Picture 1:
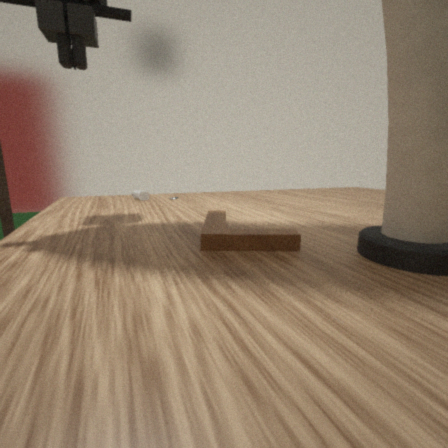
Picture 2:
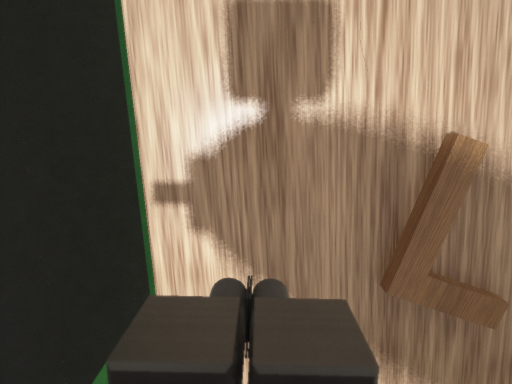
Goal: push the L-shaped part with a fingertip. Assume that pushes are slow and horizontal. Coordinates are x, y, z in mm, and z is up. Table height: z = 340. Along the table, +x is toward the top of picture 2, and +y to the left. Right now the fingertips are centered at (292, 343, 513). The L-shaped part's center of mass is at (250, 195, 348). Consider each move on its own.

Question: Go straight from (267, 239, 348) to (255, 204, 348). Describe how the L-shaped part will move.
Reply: It slides along with almost no turn.

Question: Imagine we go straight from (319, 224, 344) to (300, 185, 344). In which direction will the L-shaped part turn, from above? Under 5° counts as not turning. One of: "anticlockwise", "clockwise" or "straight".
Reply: clockwise

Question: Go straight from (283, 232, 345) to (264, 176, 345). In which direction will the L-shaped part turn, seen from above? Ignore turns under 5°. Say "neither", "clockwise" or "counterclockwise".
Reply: clockwise

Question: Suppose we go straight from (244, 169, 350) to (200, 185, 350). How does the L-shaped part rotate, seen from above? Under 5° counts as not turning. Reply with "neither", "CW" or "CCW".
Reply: CW

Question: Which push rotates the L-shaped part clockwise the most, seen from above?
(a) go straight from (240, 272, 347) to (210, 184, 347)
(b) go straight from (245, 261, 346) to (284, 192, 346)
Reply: (b)

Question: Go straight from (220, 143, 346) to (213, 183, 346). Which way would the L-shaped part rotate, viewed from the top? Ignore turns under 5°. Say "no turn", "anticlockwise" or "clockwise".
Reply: clockwise
